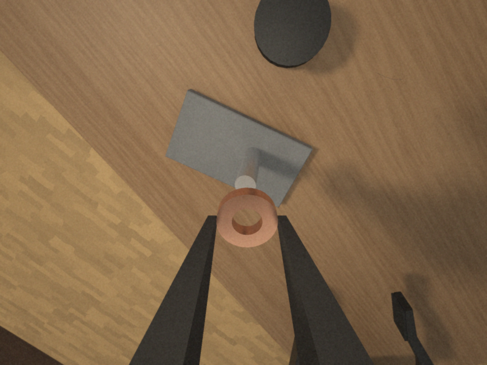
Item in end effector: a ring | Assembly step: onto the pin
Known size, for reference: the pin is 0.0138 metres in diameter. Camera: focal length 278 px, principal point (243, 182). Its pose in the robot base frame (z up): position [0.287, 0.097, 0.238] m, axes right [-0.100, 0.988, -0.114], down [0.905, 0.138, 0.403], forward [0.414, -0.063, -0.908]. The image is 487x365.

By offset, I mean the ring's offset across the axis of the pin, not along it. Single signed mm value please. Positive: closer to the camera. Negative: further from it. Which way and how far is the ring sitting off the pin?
2.3
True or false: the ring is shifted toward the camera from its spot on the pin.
True
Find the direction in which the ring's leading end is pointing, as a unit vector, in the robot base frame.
[0.00, -0.11, -0.99]
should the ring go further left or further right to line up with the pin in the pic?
further left
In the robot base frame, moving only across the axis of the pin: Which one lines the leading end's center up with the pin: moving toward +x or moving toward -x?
+x
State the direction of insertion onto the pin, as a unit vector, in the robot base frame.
[0.00, 0.00, -1.00]
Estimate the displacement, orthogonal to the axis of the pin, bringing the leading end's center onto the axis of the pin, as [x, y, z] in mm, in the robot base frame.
[1.8, -4.9, 0.0]
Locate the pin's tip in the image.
(245, 185)
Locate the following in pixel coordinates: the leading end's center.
(246, 213)
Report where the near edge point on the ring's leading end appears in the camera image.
(253, 187)
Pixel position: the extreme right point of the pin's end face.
(255, 187)
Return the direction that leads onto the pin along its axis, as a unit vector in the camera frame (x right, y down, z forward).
[0.11, -0.40, 0.91]
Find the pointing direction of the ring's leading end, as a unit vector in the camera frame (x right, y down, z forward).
[0.00, -0.41, 0.91]
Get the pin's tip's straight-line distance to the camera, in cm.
18.0 cm
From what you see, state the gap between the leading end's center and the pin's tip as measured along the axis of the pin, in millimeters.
38.3 mm
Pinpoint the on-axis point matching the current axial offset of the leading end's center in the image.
(237, 215)
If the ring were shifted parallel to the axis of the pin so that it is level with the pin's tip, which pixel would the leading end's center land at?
(253, 183)
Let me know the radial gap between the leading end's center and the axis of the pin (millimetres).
5.2 mm
